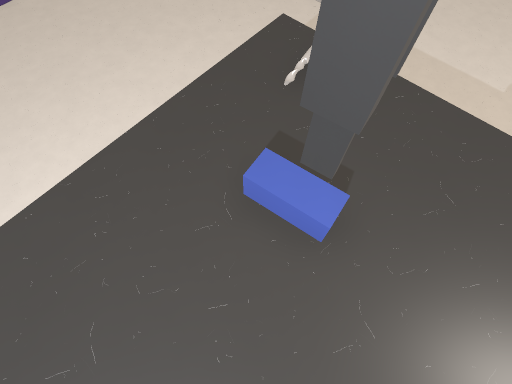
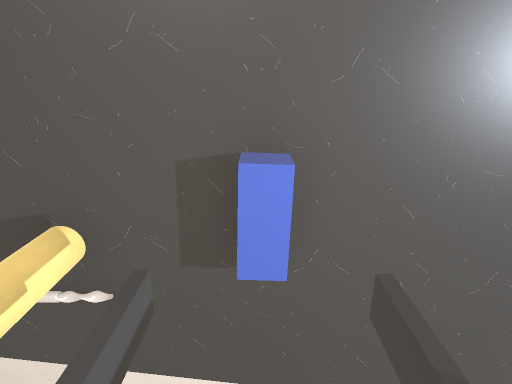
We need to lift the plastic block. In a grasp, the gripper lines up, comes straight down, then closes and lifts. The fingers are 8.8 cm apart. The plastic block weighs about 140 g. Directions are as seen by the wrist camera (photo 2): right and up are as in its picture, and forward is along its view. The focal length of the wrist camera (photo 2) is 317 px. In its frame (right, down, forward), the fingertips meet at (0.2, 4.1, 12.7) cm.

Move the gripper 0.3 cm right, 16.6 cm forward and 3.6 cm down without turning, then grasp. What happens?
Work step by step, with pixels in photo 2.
Open fingertips: (214, 274) and (309, 275)
Their height above the table: 0.7 cm
Way in: clear.
Between the pads: nothing. They close 0.6 cm to the side of it.
Answer: The fingers miss it, and close on air.

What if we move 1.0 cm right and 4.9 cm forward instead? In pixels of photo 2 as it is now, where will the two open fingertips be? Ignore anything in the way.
(199, 263) and (357, 266)

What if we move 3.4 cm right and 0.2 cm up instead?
(237, 287) and (457, 290)
